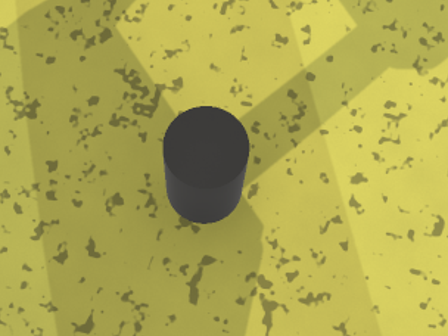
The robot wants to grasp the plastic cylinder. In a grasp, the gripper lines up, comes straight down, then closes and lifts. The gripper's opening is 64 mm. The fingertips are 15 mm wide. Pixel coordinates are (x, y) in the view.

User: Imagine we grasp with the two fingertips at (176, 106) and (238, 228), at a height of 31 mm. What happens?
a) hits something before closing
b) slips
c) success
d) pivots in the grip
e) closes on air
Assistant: c
